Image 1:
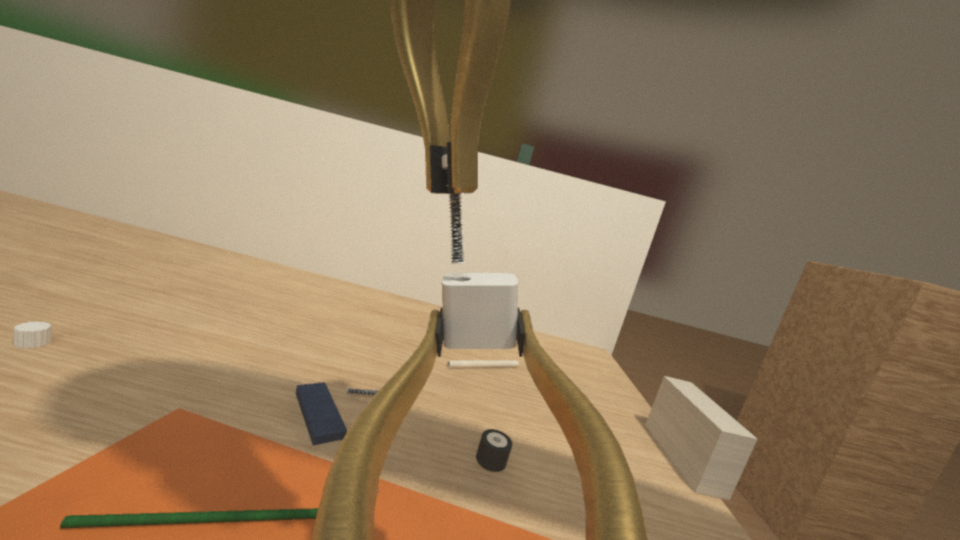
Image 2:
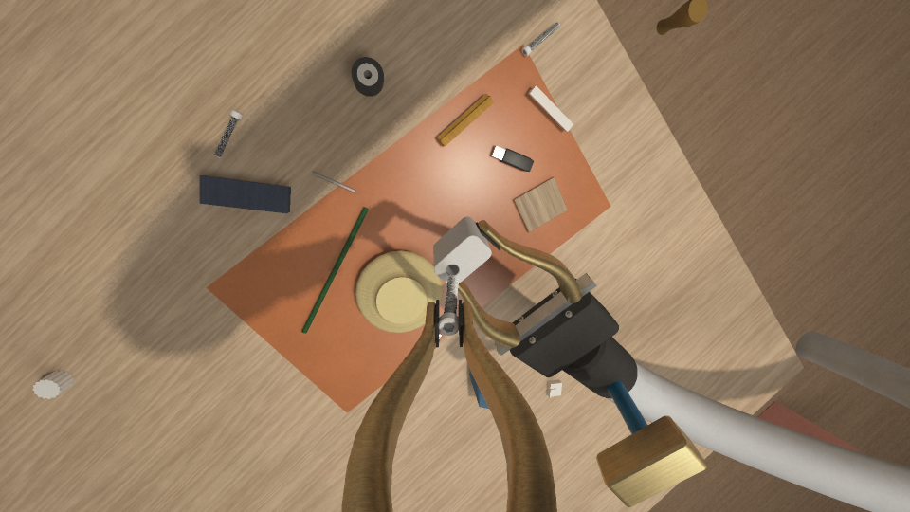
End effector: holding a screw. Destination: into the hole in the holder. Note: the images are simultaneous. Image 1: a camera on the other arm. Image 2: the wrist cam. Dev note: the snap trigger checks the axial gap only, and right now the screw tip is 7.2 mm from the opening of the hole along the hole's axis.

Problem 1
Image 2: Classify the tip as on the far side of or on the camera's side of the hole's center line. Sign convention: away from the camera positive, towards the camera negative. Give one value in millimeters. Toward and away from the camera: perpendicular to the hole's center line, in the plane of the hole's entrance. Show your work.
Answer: Image 2: tip at (453, 280), hole at (452, 270)
Image 1: tip at (458, 263), hole at (461, 278)
Let g be the gap along the axis, d the offset away from image 2's camera, and s the offset to the right in image 2
s ≈ -0.3 mm
In image 2 it looks 5.4 mm out along the axis: 0.5 g + 0.87 d = 5.4
In image 1 it looks 6.5 mm out along the axis: 0.96 g - 0.22 d - 0.18 s = 6.5
Solving: g = 7.2 mm, d = 2.1 mm
So: 2.1

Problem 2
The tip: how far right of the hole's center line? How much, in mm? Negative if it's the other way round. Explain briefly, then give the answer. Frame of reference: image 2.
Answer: Tip at (453, 280), hole at (452, 270)
Gap along the axis ≈ 7.2 mm
Pushed straight in, it lands at (452, 273)
Its miss has a component of 0.4 px left
Scale that way ≈ 1.75 px/mm
Offset = 0.4 / 1.75 = 0.2 mm
So: -0.2

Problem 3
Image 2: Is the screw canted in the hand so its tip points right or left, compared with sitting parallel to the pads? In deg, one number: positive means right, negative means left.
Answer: 3

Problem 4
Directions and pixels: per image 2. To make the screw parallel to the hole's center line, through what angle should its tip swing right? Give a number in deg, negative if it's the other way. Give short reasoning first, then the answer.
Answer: Tip at (453, 280)
30 mm back along its center line: (450, 309)
If it were straight, that would be at (457, 313)
The difference has a component of 6.7 px left
At about 2.11 px/mm, that's 6.7 / 2.11 = 3.2 mm
Its rear end leans asin(3.2 / 30) = 6° that way, so its tip points right
So: -6

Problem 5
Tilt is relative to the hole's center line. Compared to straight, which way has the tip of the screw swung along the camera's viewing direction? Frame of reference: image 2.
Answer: Away from the camera

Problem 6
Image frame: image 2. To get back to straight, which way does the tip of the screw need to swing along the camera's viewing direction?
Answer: Toward the camera

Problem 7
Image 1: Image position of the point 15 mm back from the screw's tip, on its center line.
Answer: (456, 227)

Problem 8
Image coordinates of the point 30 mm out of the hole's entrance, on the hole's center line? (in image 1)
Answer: (460, 208)

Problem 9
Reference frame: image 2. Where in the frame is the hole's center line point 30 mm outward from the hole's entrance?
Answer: (456, 300)

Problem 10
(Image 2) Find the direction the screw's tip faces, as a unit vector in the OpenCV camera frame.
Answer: [0.04, -0.40, 0.92]

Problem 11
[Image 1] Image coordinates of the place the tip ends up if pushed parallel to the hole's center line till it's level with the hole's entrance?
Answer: (458, 279)
